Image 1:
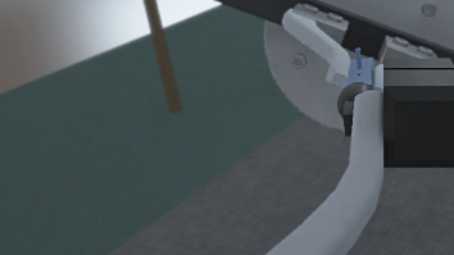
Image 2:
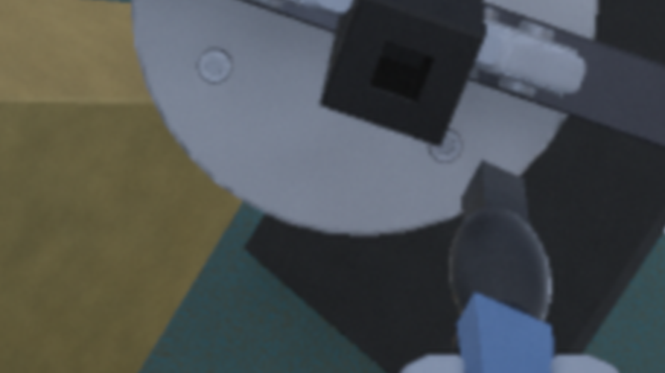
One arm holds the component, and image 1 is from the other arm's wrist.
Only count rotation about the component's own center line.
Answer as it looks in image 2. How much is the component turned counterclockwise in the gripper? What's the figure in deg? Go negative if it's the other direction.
-26.4
